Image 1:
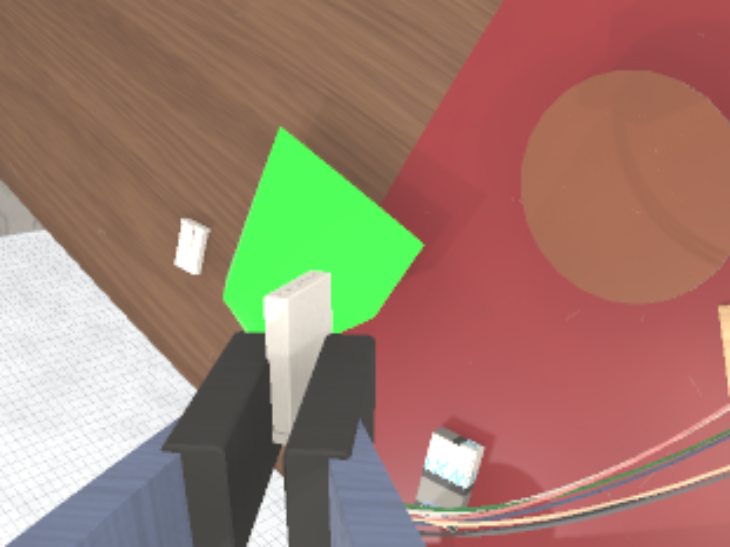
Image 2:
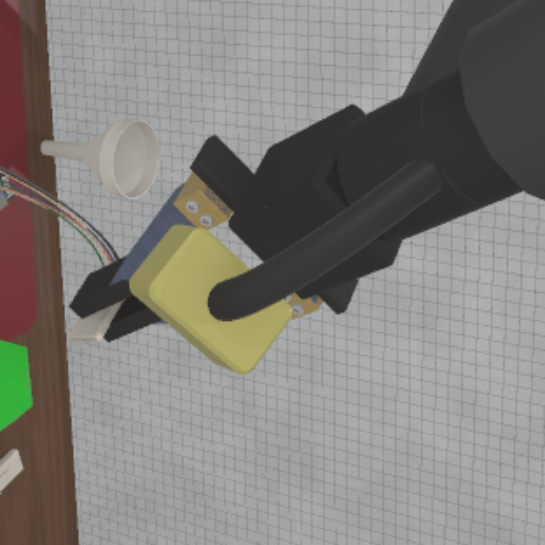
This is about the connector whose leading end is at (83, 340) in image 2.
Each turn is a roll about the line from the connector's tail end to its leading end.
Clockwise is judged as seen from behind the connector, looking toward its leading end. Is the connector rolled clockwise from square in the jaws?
no
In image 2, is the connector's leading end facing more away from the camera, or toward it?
toward
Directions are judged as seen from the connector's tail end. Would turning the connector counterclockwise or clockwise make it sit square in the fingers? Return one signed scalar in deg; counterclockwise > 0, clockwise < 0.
-19
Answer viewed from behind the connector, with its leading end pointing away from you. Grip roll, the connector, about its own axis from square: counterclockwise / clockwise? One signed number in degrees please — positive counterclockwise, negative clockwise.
19
